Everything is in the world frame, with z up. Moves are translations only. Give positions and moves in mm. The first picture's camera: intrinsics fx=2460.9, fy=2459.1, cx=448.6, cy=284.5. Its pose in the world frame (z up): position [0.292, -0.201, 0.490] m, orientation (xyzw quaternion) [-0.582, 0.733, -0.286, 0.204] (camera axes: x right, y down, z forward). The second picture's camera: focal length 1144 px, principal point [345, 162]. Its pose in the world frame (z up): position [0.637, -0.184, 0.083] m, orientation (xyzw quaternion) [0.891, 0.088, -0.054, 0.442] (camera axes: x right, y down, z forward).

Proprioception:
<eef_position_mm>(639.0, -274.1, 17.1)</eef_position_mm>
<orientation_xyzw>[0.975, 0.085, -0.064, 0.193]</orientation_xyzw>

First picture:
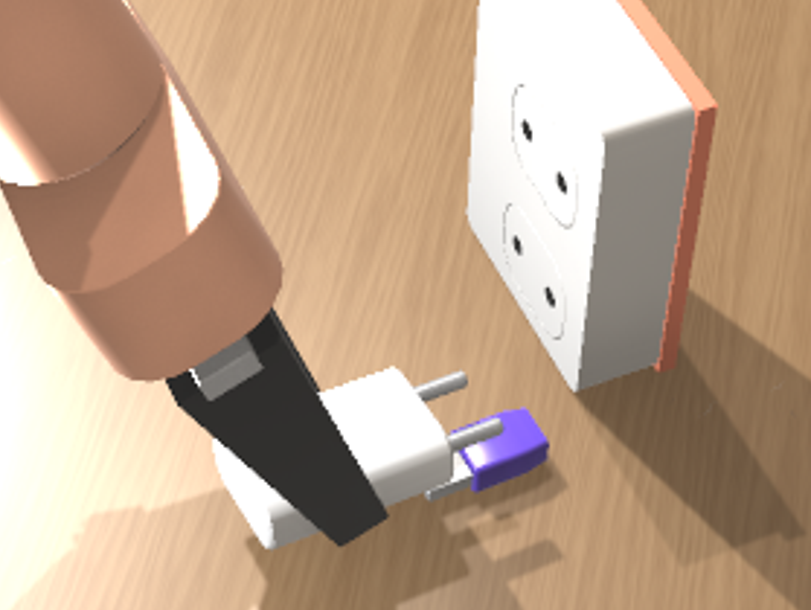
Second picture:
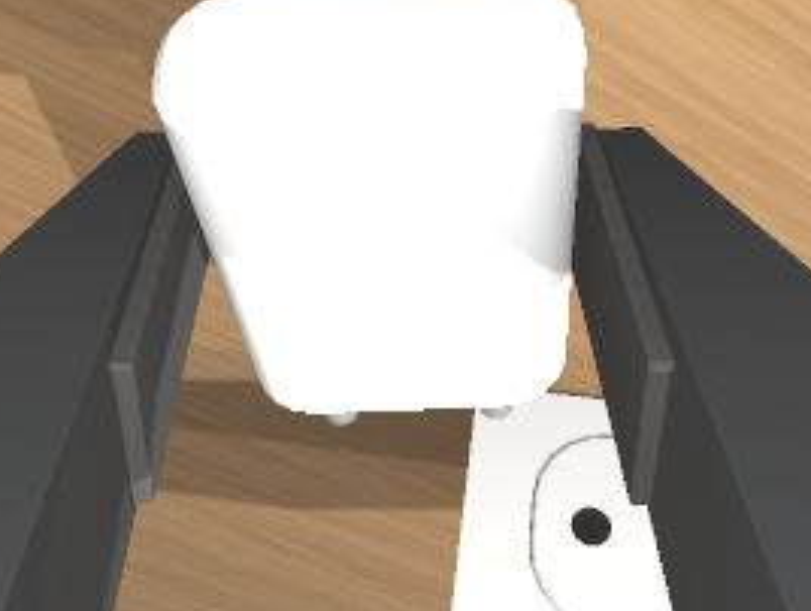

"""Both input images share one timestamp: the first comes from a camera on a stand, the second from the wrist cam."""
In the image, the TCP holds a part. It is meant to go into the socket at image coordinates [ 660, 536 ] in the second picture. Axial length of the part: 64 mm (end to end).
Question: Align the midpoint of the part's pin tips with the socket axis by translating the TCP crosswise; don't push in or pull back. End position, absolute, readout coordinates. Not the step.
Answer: (671.6, -268.0, 17.2)
